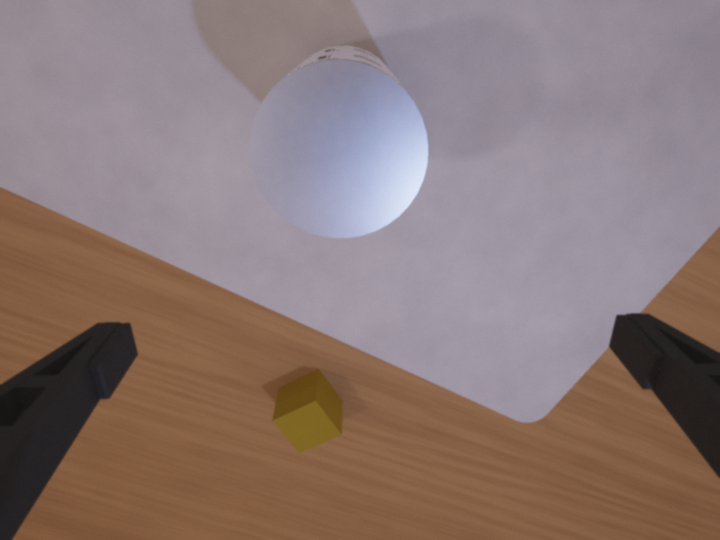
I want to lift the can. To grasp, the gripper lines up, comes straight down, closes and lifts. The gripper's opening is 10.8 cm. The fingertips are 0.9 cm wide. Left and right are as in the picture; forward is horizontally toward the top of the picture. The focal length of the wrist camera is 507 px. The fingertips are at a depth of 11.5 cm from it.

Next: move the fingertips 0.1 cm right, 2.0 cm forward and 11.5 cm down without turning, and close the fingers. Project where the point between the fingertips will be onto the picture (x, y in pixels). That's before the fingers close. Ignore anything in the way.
(365, 138)

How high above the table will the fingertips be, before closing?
9.7 cm

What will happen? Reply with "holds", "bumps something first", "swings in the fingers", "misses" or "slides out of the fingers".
holds
